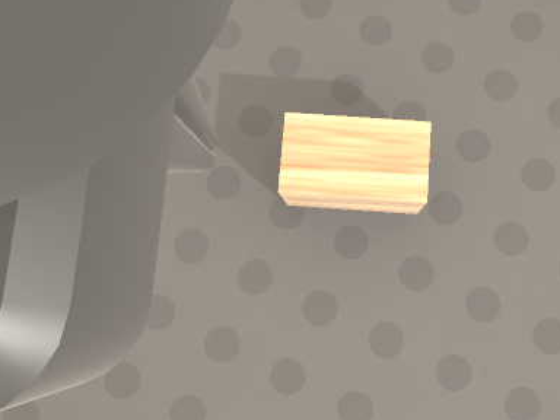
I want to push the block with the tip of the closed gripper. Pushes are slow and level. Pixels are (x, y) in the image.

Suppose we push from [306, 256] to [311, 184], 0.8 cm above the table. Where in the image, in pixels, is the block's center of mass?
[354, 166]

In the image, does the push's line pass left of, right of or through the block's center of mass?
Left of it

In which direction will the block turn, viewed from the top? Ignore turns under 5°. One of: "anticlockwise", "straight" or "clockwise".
clockwise
